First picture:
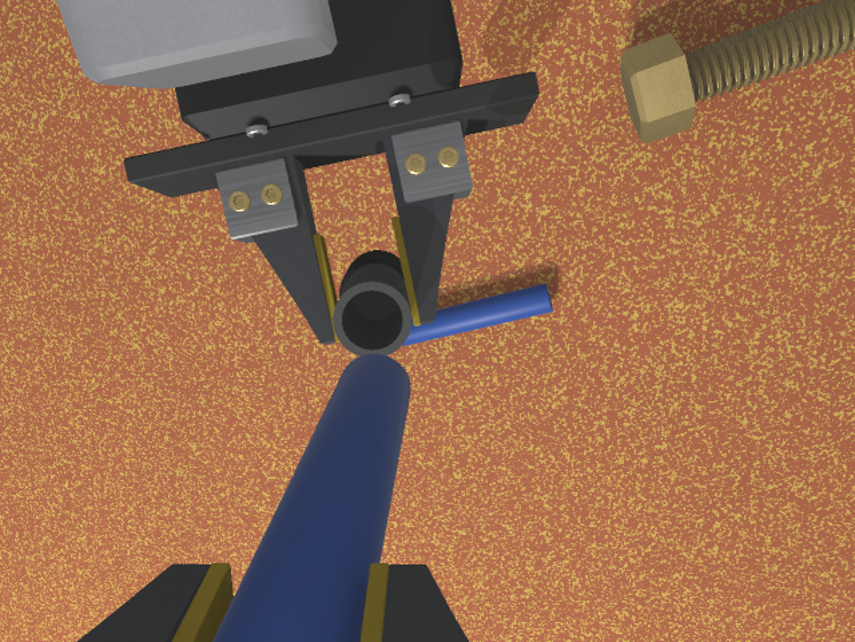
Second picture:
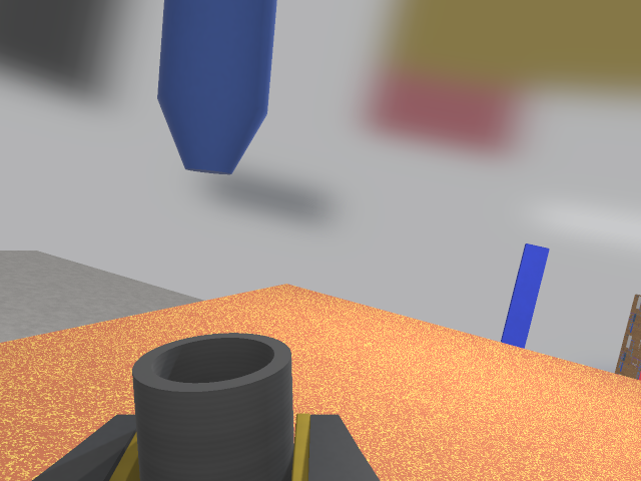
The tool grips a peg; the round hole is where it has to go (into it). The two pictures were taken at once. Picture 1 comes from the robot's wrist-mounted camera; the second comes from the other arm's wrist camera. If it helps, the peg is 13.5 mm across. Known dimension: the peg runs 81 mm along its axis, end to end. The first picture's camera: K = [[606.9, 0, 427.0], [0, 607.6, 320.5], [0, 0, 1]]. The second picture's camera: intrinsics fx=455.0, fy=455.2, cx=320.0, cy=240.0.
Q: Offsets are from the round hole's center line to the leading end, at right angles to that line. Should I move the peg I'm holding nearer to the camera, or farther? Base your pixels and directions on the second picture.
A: I should move it nearer.
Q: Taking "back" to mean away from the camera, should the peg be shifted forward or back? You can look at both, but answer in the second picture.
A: forward
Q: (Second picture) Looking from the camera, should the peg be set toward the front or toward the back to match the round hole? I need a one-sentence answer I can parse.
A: It should be set toward the front.
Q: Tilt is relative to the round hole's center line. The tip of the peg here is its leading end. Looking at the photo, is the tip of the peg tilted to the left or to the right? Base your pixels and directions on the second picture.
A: To the left.
